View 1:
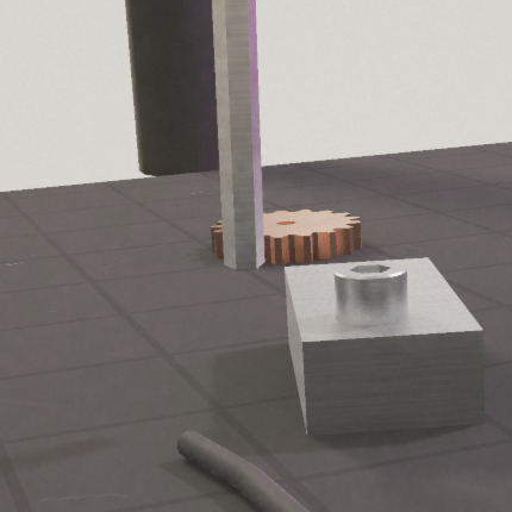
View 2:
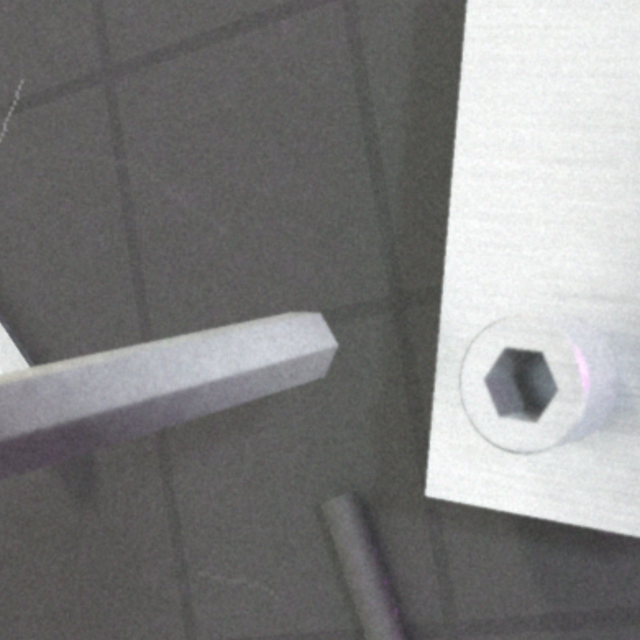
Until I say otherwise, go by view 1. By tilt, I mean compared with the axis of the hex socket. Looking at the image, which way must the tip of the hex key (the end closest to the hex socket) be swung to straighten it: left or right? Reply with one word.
right

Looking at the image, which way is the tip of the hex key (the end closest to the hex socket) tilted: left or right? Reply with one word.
left

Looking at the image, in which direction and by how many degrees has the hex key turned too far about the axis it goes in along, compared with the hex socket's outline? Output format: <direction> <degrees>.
counterclockwise 5.5

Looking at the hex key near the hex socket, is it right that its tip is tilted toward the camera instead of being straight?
No

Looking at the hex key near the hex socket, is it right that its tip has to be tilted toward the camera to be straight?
Yes

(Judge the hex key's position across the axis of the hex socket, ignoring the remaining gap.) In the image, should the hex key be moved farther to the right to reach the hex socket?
Yes

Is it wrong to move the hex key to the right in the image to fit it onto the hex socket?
No
